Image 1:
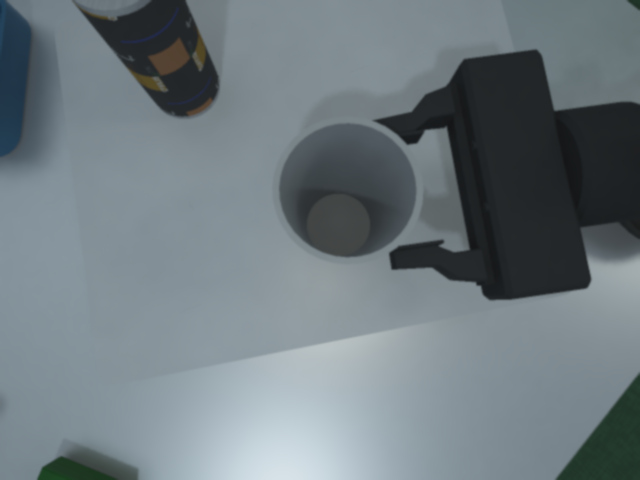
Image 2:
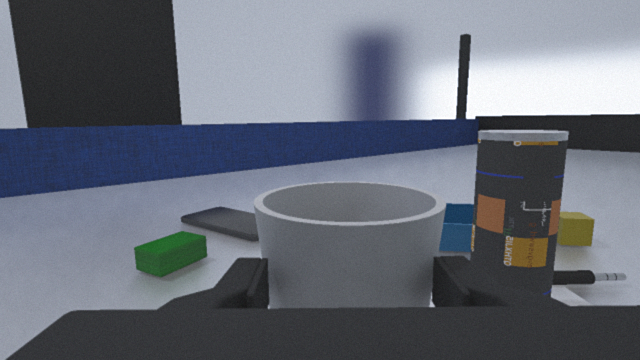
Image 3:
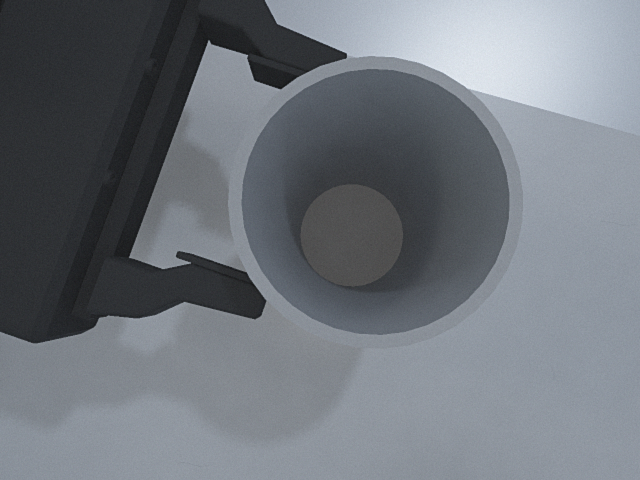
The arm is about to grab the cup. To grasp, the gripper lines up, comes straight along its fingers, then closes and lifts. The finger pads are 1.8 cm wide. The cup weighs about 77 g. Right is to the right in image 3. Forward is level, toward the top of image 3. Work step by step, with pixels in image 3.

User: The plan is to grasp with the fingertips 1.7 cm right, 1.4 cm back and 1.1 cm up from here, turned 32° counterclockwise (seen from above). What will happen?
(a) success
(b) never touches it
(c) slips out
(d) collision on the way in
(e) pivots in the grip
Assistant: Open fingertips: (338, 130) and (386, 334)
Their height above the table: 9.7 cm
Way in: a finger hits the cup at (253, 138).
Answer: d
